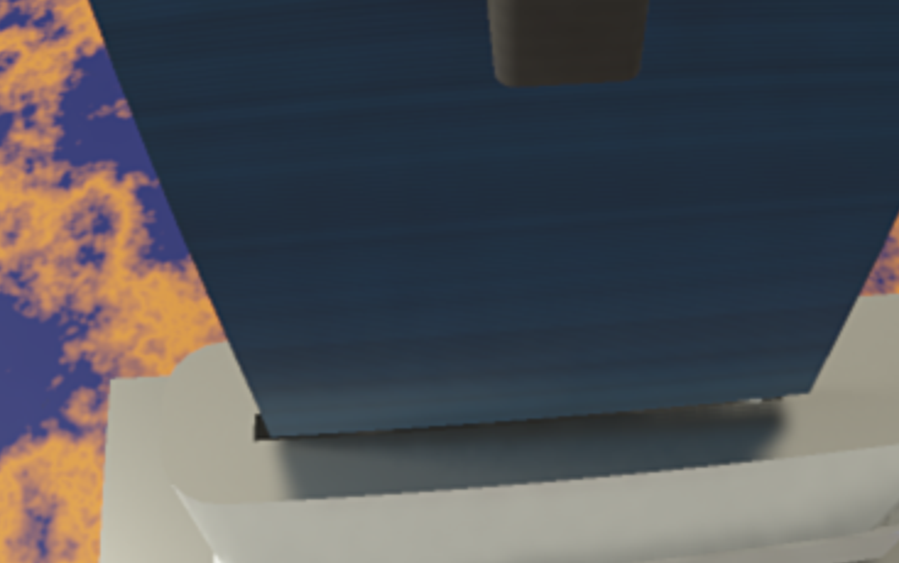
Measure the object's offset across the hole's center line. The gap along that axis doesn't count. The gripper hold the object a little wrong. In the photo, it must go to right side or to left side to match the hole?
Left side
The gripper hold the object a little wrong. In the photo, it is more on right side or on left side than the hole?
Right side
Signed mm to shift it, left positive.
2 mm
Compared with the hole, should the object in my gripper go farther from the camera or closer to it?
It should go farther from the camera.
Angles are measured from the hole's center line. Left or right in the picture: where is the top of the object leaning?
Left
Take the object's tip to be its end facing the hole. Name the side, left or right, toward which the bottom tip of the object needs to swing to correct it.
left
